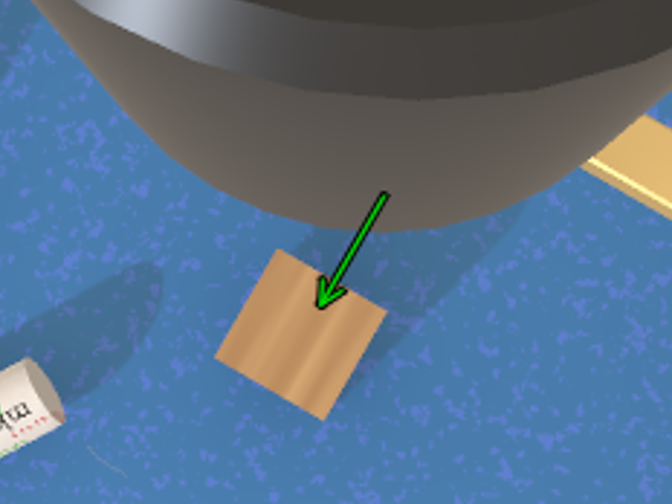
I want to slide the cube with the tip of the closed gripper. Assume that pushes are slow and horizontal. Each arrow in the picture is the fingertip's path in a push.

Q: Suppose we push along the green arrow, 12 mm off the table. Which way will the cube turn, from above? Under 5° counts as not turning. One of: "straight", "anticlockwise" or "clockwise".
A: straight
